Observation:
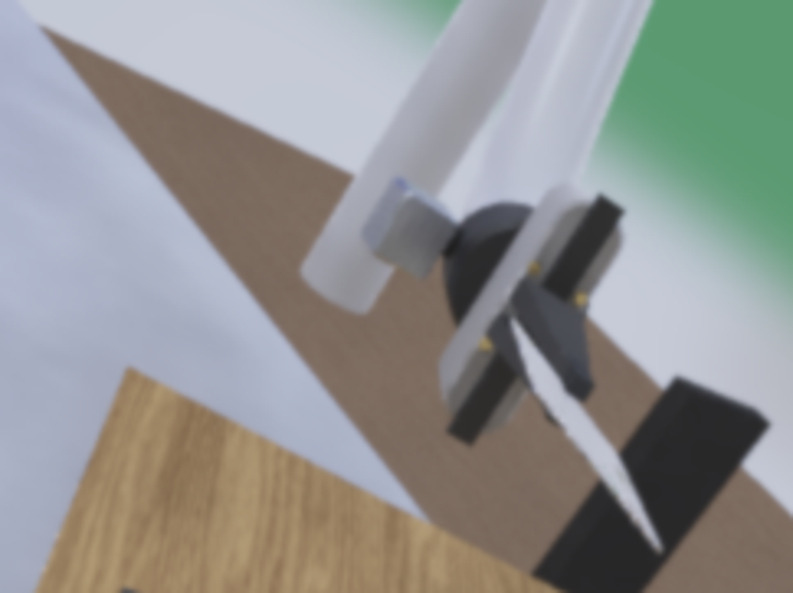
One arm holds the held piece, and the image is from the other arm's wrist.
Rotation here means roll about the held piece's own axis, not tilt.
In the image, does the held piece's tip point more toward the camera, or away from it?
toward
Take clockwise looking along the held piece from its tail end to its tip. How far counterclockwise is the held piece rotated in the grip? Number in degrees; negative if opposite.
20
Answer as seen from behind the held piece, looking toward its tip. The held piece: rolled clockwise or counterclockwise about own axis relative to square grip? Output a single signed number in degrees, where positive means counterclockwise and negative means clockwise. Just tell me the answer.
20
